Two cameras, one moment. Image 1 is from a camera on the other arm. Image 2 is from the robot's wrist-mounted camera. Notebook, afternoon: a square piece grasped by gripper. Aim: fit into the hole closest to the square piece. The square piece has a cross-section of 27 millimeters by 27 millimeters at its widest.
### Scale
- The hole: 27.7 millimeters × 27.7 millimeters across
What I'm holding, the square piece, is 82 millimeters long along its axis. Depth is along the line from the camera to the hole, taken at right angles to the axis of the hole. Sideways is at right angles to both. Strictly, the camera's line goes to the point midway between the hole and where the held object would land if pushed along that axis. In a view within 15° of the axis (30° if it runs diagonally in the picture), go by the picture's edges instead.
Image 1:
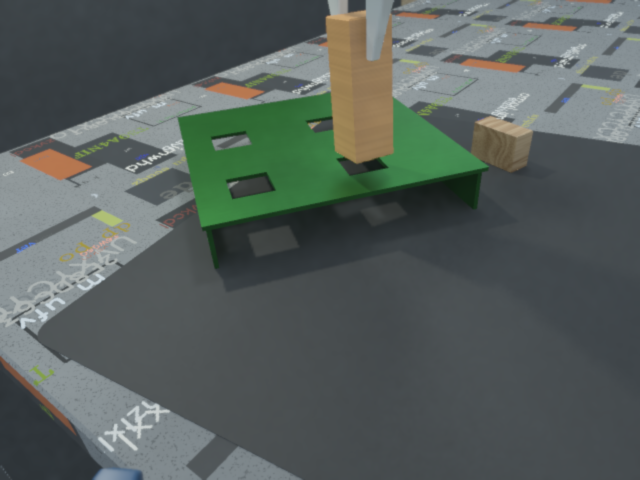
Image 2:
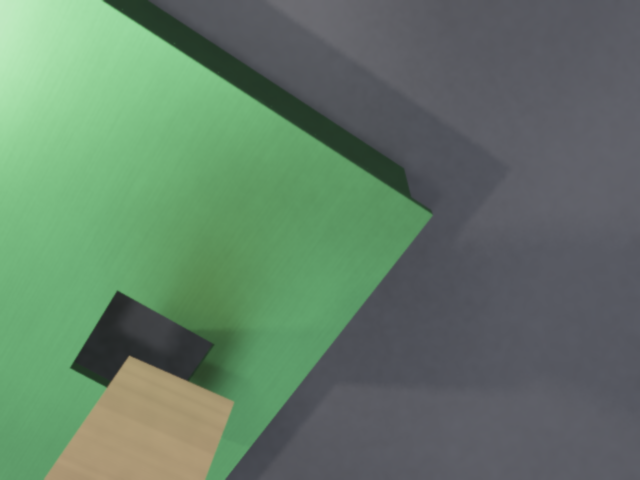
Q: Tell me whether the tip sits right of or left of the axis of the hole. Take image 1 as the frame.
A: Right

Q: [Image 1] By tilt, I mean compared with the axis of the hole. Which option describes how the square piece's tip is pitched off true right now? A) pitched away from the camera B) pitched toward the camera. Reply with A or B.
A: B

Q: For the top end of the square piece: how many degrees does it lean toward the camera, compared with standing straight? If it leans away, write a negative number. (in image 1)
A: -5°

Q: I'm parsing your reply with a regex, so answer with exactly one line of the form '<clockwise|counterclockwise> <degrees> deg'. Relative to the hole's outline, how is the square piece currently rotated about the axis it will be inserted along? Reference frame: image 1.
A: counterclockwise 9 deg

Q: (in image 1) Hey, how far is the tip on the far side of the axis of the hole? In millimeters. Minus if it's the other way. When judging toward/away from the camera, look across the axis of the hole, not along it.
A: -12.4

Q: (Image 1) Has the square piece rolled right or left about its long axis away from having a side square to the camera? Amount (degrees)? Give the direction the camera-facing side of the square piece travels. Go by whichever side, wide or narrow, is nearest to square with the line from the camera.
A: Right, 30 degrees

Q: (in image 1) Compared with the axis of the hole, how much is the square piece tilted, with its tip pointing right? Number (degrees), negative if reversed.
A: 2

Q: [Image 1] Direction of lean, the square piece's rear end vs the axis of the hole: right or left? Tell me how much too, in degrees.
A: Left, 2 degrees

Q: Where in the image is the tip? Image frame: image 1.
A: [363, 153]

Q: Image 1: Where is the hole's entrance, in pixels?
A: [361, 163]

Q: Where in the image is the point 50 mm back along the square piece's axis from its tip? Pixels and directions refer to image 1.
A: [360, 72]

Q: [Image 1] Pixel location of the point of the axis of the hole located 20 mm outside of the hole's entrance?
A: [361, 135]

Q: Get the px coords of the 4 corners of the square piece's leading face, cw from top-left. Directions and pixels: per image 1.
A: [337, 152], [370, 143], [391, 154], [356, 163]

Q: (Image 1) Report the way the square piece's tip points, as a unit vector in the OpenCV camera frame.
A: [0.08, 0.87, 0.49]

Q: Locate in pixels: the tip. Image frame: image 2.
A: [164, 419]

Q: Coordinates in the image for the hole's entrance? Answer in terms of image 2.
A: [141, 356]

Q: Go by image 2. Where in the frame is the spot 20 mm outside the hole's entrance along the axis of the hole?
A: [118, 404]

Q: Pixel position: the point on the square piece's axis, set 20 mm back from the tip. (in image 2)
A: [136, 473]

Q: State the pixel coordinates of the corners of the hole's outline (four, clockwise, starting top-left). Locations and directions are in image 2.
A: [117, 289], [214, 344], [163, 417], [69, 368]

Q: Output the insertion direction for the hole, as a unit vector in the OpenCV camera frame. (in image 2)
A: [0.03, -0.41, 0.91]

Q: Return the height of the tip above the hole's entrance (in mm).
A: 13.0 mm

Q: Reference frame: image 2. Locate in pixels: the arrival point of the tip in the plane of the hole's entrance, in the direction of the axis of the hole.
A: [176, 387]

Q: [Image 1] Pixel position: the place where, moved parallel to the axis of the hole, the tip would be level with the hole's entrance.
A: [363, 171]
